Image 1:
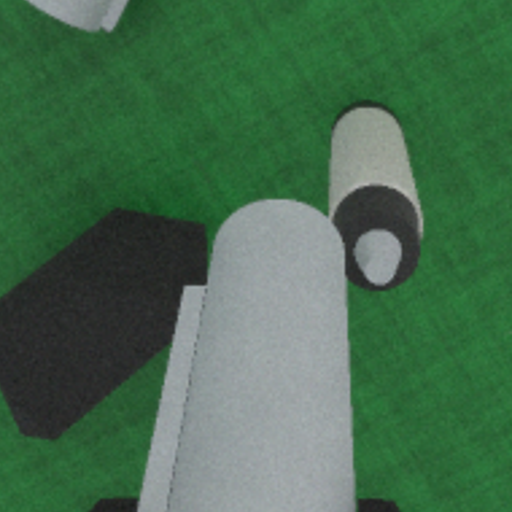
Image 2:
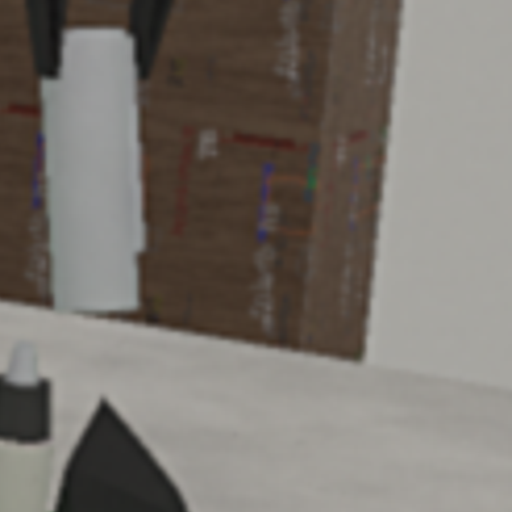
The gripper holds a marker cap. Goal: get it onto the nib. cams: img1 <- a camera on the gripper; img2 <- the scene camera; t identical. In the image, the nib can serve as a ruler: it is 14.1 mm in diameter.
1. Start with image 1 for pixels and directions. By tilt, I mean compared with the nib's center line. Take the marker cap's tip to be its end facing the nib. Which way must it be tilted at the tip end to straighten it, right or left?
right
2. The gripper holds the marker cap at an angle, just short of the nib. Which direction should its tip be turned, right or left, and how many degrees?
Right, 2 degrees
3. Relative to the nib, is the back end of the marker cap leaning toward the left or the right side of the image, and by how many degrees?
Toward the right side, 2 degrees
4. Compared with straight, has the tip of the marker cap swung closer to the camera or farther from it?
closer
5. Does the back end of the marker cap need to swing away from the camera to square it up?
No
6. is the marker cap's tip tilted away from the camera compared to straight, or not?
no
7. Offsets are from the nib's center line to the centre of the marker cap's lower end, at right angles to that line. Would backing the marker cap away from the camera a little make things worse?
No
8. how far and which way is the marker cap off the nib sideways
13.8 mm left
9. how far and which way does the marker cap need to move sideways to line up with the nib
13.8 mm right
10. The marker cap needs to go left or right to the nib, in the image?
Right
